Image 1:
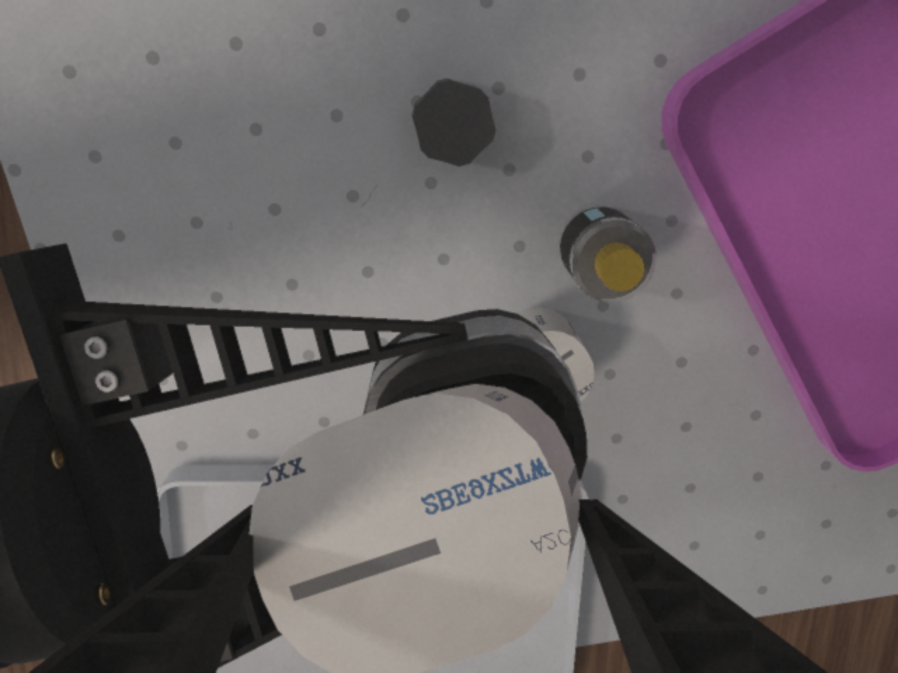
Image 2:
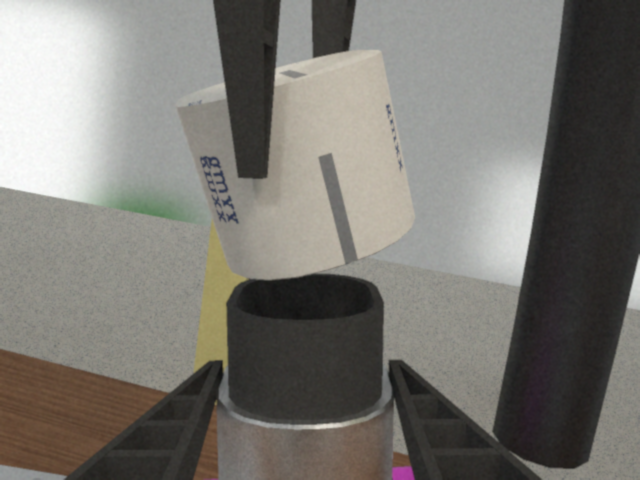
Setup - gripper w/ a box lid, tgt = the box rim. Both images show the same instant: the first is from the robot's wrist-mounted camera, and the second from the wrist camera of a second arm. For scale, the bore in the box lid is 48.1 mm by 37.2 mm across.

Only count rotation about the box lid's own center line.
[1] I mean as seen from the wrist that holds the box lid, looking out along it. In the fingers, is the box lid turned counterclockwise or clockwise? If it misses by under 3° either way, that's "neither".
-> counterclockwise
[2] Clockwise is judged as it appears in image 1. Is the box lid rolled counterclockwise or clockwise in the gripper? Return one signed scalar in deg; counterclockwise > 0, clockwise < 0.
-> 19.5
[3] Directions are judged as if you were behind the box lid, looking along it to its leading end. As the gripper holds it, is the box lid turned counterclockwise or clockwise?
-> counterclockwise
